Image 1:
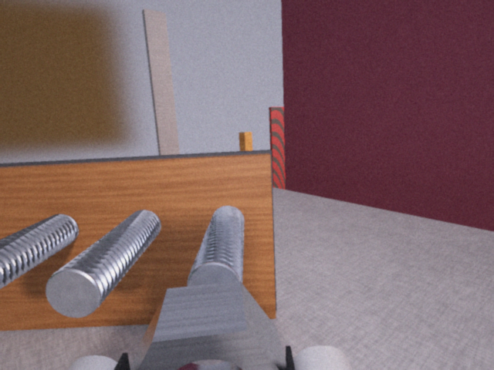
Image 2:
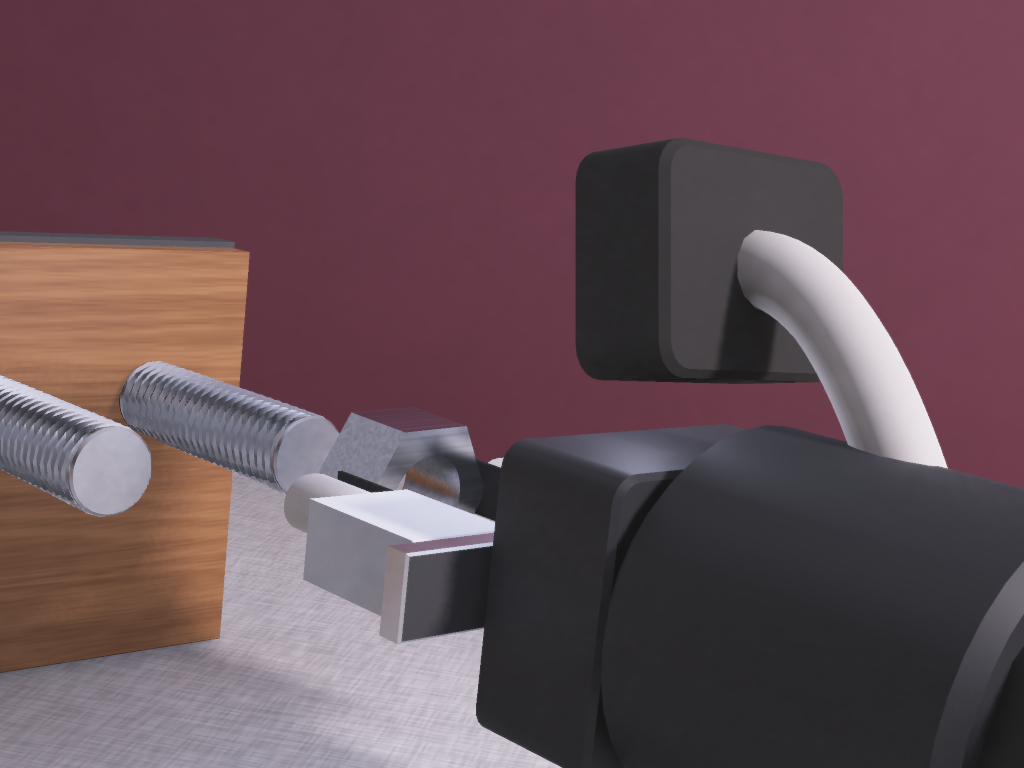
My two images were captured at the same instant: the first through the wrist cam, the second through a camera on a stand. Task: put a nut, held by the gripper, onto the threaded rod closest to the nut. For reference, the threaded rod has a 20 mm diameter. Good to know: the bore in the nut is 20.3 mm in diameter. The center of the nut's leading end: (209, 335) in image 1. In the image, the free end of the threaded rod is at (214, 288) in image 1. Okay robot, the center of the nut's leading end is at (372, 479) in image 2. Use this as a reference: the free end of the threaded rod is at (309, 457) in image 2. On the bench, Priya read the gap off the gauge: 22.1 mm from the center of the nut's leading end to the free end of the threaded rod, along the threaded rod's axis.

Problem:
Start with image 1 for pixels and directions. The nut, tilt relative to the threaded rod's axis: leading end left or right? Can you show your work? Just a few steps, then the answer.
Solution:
Leading end at (209, 335)
10 mm back along its center line: (208, 368)
If it were straight, that would be at (203, 366)
The difference has a component of 4.7 px right
At about 4.24 px/mm, that's 4.7 / 4.24 = 1.1 mm
Its back end leans asin(1.1 / 10) = 6° that way, so its leading end points left
Final answer: left
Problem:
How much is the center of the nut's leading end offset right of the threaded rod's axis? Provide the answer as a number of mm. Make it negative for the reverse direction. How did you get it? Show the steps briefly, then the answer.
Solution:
Leading end at (209, 335), threaded rod at (214, 288)
Gap along the axis ≈ 22.1 mm
Pushed straight on, it lands at (217, 288)
Its miss has a component of 3.6 px right
Scale that way ≈ 2.86 px/mm
Offset = 3.6 / 2.86 = 1.3 mm
Final answer: 1.3
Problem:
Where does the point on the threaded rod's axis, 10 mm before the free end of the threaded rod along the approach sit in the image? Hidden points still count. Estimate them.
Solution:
(210, 306)
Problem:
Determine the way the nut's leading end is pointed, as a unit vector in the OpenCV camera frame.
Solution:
[-0.10, -0.26, 0.96]
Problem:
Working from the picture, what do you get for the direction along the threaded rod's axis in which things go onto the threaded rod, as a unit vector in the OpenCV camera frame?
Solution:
[0.00, -0.21, 0.98]
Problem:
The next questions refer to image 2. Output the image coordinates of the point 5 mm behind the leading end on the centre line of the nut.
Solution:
(388, 485)
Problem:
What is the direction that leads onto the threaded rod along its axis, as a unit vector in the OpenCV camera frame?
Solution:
[-0.67, -0.19, 0.72]
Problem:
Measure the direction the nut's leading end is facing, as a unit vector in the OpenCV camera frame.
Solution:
[-0.73, -0.24, 0.64]
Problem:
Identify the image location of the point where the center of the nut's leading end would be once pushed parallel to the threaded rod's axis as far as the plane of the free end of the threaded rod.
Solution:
(314, 457)
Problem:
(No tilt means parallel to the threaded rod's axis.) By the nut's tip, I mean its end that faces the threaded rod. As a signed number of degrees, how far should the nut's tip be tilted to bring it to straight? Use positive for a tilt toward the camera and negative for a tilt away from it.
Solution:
-7°
